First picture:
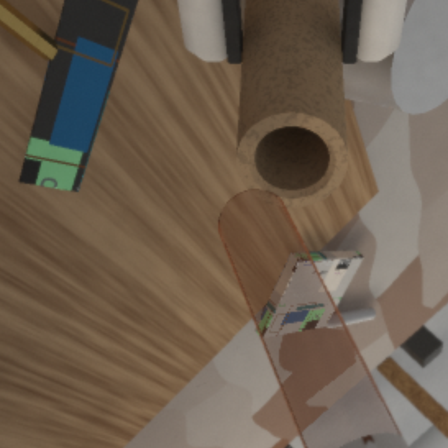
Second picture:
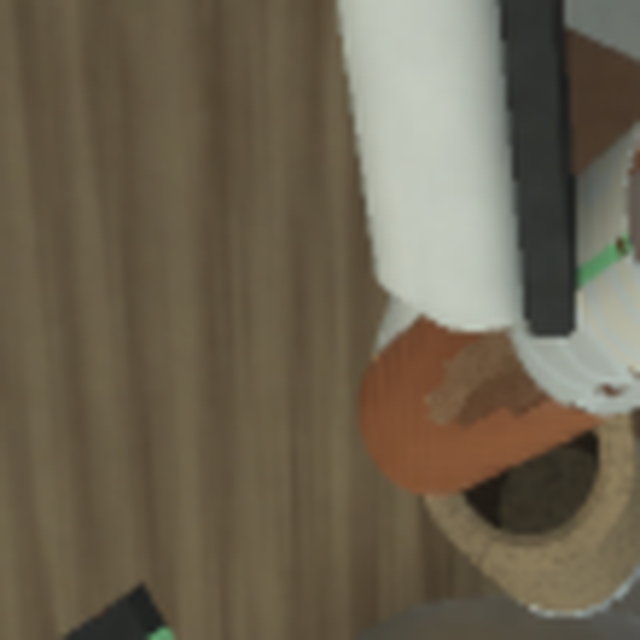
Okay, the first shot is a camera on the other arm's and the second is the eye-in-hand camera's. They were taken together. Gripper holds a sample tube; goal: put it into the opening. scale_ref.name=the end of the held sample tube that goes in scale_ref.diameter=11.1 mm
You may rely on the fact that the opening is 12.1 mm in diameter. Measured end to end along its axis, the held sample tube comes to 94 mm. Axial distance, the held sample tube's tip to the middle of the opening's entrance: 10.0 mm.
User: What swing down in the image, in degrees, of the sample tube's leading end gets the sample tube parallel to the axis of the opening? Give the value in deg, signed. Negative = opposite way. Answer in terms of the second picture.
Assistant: 1
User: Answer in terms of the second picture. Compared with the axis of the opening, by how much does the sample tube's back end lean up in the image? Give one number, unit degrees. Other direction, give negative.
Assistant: -1
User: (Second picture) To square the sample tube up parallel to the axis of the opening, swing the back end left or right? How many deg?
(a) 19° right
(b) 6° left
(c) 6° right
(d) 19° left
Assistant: d
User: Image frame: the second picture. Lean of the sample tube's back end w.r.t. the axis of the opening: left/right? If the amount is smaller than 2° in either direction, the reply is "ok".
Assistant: right
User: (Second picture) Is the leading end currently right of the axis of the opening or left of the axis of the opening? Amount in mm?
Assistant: 6.5 mm left
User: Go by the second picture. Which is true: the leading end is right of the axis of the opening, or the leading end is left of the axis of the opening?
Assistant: left
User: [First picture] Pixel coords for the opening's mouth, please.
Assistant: (292, 164)
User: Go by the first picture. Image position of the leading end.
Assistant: (251, 218)
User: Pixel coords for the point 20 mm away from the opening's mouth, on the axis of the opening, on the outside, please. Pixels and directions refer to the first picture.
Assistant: (292, 260)
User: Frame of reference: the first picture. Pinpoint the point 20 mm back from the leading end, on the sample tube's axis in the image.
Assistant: (290, 306)
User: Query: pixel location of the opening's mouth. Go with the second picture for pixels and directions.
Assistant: (524, 451)
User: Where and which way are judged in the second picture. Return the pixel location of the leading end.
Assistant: (427, 417)
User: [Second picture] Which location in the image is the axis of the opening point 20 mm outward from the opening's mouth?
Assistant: (500, 410)
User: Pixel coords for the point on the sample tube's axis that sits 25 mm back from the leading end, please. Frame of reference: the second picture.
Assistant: (508, 364)
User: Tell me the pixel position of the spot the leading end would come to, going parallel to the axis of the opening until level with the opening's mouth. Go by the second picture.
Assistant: (443, 437)
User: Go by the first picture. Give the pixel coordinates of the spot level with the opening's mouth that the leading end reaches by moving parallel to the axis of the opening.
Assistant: (253, 172)
